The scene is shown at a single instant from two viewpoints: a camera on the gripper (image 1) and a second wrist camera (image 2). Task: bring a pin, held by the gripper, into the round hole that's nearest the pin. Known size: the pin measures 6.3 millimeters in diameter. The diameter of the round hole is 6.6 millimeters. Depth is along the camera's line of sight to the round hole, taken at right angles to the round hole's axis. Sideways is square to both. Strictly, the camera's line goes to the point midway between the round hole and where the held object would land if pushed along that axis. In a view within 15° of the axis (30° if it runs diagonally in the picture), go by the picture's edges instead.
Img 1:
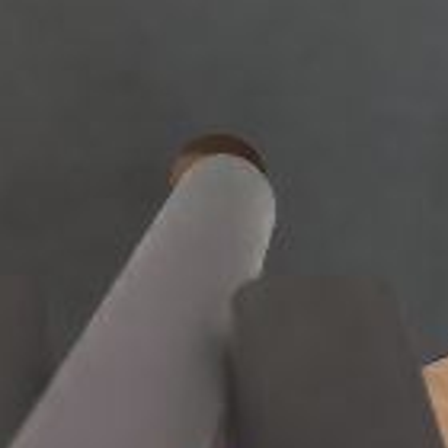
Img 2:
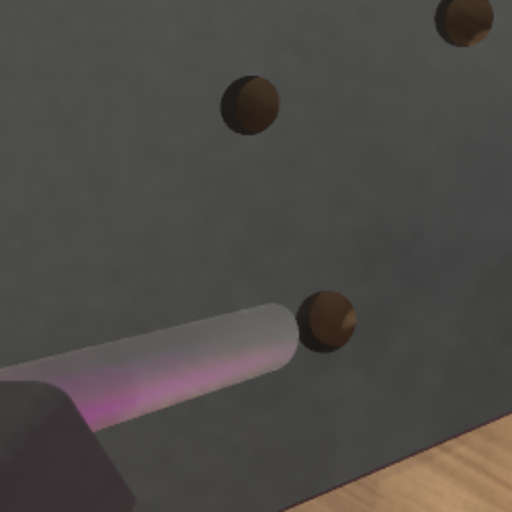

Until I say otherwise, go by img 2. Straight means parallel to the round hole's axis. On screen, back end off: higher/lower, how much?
Higher, 6°
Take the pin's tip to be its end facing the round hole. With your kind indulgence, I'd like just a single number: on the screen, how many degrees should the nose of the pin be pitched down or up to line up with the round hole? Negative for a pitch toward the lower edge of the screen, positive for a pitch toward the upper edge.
+6°
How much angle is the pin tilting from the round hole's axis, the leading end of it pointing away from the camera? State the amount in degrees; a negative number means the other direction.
-9
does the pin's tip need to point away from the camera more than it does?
yes
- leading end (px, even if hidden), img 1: (226, 203)
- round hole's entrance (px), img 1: (219, 182)
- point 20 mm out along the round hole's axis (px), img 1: (243, 293)
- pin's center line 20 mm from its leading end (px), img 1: (177, 312)
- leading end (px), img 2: (277, 335)
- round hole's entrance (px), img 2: (325, 321)
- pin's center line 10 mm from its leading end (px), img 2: (174, 365)
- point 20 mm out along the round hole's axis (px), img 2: (164, 392)
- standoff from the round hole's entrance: 7 mm
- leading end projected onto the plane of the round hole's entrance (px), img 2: (325, 314)
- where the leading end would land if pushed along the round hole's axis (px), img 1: (218, 171)
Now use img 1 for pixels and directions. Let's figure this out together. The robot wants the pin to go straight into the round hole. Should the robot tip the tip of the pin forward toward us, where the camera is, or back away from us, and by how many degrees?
Forward toward us, 5 degrees.
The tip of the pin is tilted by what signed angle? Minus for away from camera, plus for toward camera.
-5°
